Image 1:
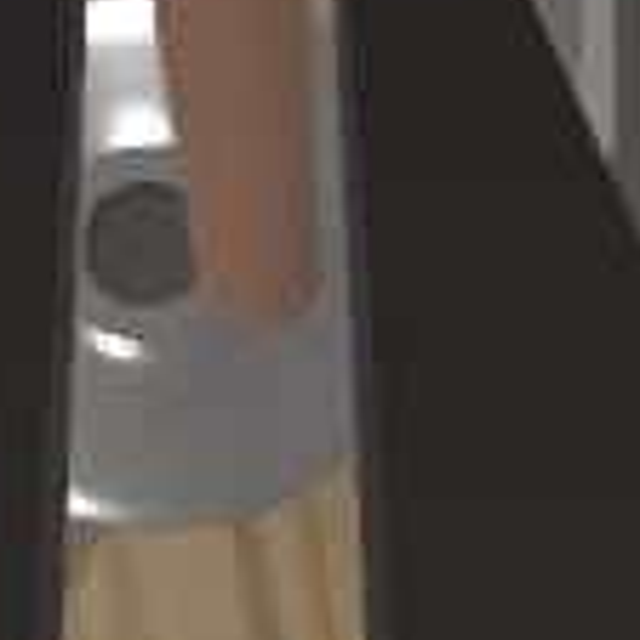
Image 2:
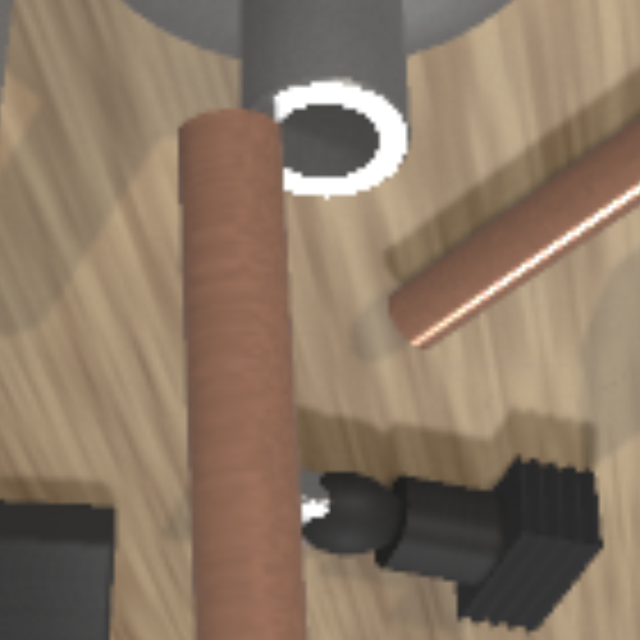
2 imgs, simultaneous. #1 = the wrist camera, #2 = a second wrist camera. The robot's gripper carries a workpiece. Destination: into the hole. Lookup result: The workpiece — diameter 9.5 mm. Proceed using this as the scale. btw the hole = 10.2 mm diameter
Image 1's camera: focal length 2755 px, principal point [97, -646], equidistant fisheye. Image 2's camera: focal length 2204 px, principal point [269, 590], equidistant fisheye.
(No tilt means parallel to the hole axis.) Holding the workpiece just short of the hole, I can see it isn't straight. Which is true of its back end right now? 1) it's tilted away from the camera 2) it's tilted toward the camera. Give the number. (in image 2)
1
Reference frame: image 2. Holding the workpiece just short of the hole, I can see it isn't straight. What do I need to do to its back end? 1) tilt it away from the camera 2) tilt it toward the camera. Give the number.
2
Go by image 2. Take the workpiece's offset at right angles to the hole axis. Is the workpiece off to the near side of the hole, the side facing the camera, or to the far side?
near
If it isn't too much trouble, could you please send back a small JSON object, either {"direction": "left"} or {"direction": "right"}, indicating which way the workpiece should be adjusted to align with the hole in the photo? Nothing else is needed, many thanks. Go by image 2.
{"direction": "right"}
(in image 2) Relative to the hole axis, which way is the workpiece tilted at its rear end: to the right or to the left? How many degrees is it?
2° right
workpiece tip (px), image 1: [259, 276]
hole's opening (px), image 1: [146, 243]
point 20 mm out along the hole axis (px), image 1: [140, 238]
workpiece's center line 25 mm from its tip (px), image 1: [247, 168]
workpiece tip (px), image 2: [229, 133]
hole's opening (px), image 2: [325, 141]
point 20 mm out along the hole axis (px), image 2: [328, 306]
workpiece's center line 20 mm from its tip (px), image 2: [238, 336]
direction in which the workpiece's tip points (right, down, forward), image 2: [-0.04, -0.96, 0.26]
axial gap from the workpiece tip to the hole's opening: 1.6 mm
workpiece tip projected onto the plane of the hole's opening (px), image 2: [229, 120]
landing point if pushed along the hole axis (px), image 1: [258, 276]
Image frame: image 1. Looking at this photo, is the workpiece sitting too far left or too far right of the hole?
It's sitting too far right.
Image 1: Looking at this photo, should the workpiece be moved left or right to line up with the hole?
It should be moved left.
